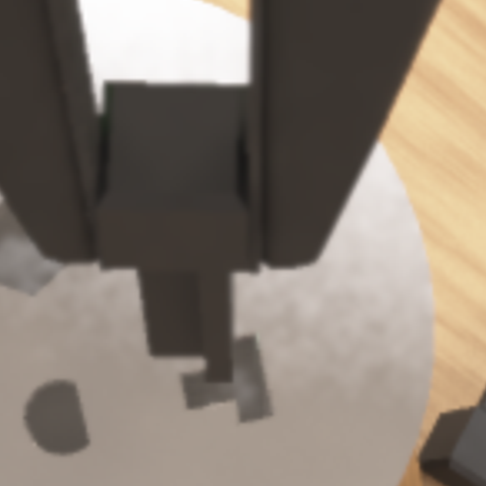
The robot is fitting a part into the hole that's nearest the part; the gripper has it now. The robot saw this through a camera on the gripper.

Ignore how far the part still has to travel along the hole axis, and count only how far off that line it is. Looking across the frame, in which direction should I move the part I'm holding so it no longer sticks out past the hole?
To the right.
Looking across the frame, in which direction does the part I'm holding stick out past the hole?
To the left.
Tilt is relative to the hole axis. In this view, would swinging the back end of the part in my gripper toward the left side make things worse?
Yes
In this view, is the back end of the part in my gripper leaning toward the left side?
Yes
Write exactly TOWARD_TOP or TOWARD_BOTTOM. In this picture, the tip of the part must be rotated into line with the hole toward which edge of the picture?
TOWARD_TOP
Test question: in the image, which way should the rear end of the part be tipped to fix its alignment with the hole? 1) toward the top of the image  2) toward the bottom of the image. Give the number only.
2
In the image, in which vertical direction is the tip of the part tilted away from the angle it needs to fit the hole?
Down
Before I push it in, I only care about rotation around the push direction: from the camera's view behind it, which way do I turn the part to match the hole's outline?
Counterclockwise
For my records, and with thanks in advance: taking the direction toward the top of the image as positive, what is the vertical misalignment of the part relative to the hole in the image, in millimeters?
+3 mm
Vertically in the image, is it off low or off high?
High
